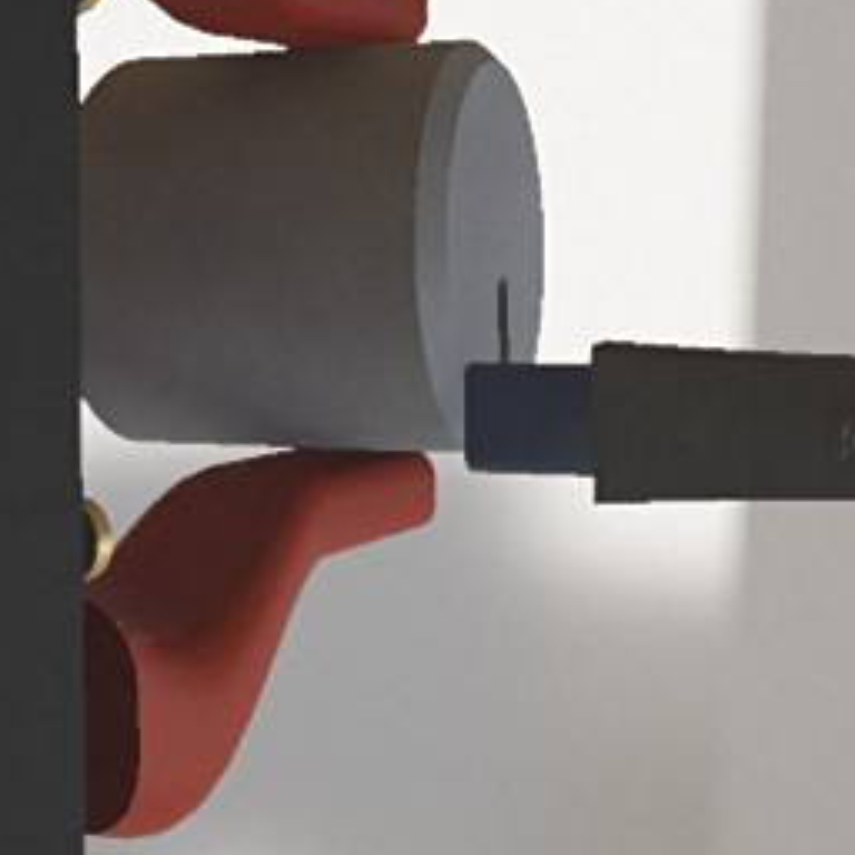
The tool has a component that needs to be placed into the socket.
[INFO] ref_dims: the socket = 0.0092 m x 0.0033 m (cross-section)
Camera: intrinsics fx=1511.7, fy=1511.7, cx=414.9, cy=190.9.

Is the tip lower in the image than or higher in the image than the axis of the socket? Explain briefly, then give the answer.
Tip at [469, 417], socket at [503, 327]
Gap along the axis ≈ 0.2 mm
Pushed straight in, it lands at [467, 416]
Its miss has a component of 90.0 px toward the bottom of the picture
Scale that way ≈ 11.94 px/mm
Offset = 90.0 / 11.94 = 7.5 mm
=> lower
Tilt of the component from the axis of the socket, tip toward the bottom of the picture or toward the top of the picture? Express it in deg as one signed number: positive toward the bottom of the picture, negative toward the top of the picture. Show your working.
Tip at [469, 417]
20 mm back along its center line: [720, 423]
If it were straight, that would be at [720, 423]
The difference has a component of 0.0 px toward the top of the picture
At about 13.22 px/mm, that's 0.0 / 13.22 = 0.0 mm
Its tail end leans asin(0.0 / 20) = 0° that way
=> 0
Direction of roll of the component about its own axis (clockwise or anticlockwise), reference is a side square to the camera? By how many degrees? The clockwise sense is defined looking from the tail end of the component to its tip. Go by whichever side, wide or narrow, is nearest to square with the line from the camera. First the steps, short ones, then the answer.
Across its tip, its midline runs from [468, 364] to [469, 469]
Square to the camera, that would run from [470, 364] to [468, 469]
So it's rolled about 7° anticlockwise
=> anticlockwise, 7°
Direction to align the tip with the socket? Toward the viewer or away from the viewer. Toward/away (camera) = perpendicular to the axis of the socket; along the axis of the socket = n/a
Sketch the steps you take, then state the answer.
Tip at [469, 417], socket at [503, 327]
Gap along the axis ≈ 0.2 mm
Pushed straight in, it lands at [467, 416]
Its miss has a component of 35.2 px toward the viewer
Scale that way ≈ 3.23 px/mm
Offset = 35.2 / 3.23 = 10.9 mm
=> away
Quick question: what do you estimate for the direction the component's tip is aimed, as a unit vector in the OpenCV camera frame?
[-0.95, 0.02, 0.32]
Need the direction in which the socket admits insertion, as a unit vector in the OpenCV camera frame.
[-0.95, 0.02, 0.32]
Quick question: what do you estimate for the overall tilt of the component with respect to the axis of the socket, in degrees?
0°
